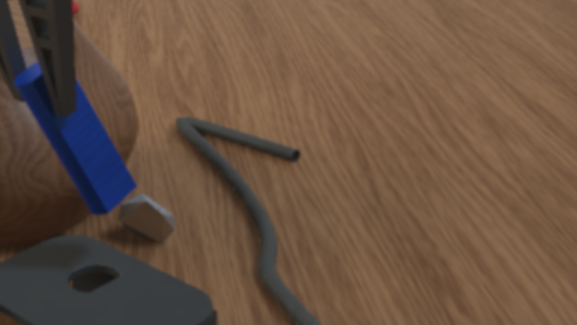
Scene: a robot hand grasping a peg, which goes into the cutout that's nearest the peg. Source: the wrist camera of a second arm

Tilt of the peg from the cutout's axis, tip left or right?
right

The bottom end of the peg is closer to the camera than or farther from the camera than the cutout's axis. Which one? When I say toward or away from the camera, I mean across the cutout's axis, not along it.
farther

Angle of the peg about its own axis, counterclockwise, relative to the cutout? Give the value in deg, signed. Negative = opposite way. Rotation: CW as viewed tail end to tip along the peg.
0

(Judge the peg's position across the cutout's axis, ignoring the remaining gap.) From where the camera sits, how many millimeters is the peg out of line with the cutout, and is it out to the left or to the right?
8 mm, to the right

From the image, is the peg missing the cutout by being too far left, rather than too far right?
No

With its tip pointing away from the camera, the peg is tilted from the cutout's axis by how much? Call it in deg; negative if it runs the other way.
0
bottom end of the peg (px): (113, 198)
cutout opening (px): (94, 278)
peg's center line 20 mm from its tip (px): (82, 145)
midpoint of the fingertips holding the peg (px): (44, 104)
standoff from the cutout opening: 22 mm
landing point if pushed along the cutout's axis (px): (117, 261)
